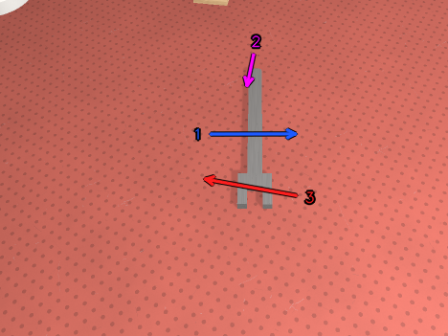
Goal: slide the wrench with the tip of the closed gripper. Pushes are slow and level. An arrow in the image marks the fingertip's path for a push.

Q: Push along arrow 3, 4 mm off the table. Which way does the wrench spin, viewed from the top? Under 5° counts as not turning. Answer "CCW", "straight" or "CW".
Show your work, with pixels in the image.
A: The push goes from (296, 195) to (205, 179).
In the image, it goes mostly left.
The center of mass is at (255, 137).
The push's line passes below the center of mass.
Pushing left, below the center of mass, turns it clockwise.
Answer: CW
